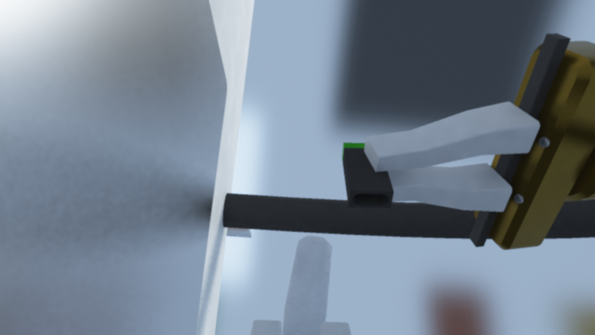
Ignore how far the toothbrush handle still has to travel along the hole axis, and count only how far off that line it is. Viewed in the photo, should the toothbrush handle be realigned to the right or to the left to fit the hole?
Right
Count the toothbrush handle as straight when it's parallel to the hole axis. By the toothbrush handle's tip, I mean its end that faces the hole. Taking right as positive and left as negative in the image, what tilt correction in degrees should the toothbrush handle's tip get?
-6°
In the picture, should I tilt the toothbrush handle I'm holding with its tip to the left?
Yes
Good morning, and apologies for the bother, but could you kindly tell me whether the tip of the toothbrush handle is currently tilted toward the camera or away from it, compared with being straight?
Away
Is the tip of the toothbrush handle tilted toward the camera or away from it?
away
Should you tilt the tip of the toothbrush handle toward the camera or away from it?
toward
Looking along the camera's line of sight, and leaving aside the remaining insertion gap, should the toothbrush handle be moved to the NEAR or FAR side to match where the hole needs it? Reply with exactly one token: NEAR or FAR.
NEAR
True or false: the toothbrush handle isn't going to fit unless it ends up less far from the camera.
True
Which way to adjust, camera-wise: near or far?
Near.
